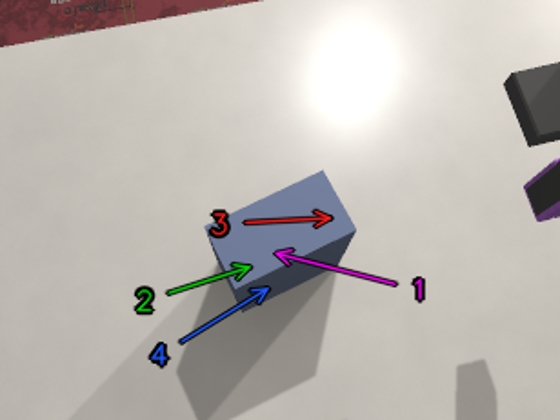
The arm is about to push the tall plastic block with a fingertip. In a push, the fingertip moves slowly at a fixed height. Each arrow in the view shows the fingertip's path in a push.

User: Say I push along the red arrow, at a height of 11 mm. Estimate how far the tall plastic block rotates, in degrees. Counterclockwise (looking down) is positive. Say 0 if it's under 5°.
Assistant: -19
